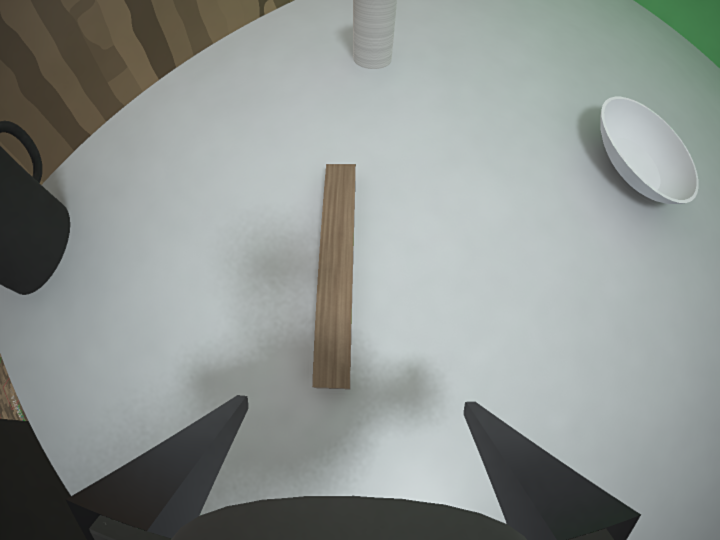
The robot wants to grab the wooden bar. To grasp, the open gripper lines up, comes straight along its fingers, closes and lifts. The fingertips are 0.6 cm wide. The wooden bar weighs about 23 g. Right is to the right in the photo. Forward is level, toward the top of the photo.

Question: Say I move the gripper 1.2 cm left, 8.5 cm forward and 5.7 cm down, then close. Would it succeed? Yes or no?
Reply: Yes

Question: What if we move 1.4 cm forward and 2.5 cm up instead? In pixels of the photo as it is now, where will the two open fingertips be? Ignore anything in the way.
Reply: [229, 359] and [483, 366]
